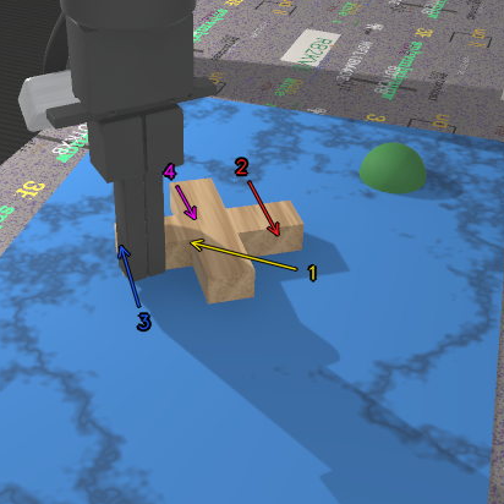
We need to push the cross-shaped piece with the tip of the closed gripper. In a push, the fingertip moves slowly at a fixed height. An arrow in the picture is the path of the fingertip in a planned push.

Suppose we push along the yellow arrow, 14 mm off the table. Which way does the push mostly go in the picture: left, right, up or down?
left

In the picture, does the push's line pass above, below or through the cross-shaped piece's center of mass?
Below it

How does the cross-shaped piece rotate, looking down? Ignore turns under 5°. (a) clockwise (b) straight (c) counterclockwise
a
